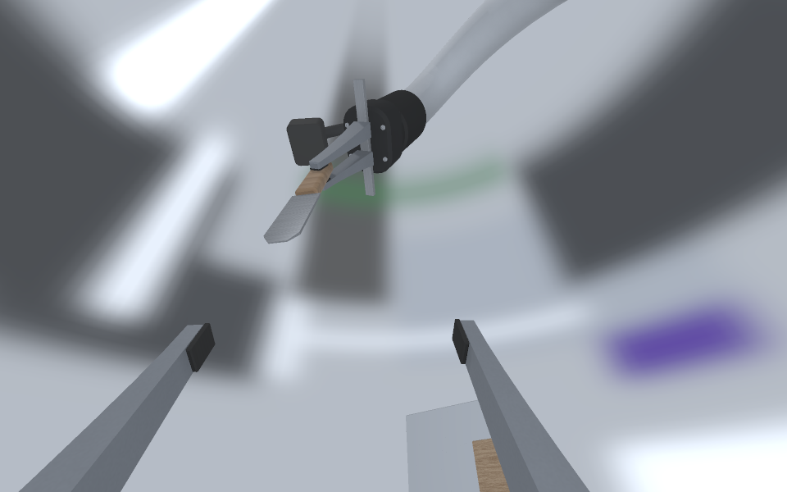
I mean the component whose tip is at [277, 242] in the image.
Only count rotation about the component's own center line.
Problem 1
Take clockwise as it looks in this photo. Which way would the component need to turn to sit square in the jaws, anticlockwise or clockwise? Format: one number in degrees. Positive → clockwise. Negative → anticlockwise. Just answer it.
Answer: 4

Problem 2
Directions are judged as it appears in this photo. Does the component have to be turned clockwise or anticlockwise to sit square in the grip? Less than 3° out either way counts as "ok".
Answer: clockwise

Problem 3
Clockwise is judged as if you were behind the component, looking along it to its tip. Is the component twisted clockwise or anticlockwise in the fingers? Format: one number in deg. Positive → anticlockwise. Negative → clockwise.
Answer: -4
